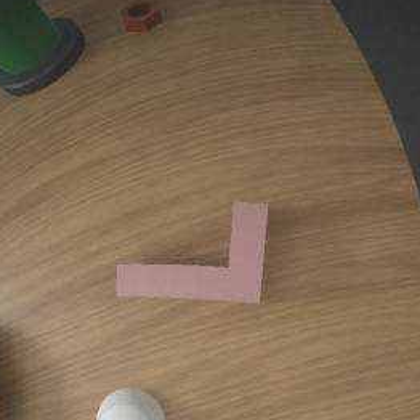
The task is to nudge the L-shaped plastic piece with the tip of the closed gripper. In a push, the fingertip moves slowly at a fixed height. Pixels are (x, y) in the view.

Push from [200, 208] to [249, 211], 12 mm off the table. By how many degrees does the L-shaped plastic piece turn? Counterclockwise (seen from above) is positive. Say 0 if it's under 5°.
-18
